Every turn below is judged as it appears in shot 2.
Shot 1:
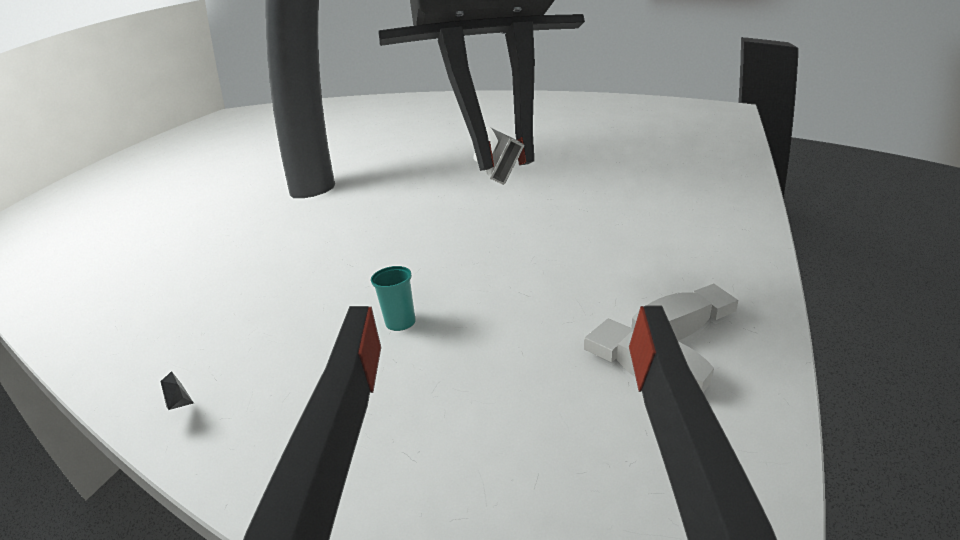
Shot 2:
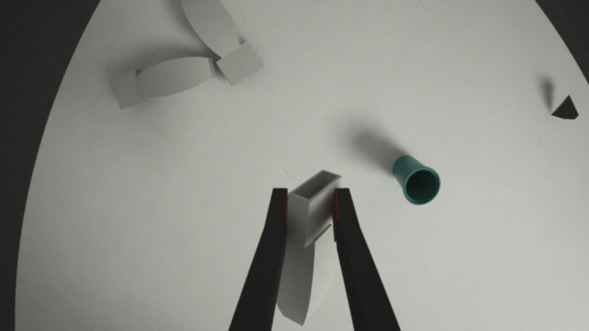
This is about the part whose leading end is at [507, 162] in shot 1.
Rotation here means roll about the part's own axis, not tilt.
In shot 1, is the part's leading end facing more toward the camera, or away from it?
Toward
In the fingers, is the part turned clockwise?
Yes
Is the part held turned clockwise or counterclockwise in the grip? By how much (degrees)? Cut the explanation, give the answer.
32 degrees clockwise
